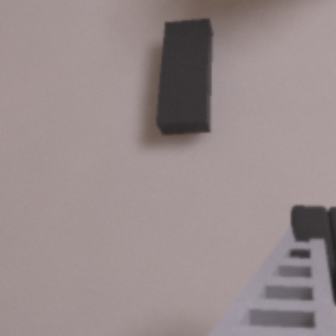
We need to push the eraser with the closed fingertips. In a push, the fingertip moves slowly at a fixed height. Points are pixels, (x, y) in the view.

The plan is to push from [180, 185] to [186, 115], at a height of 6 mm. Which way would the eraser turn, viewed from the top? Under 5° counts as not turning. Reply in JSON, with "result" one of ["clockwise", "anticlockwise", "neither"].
{"result": "neither"}
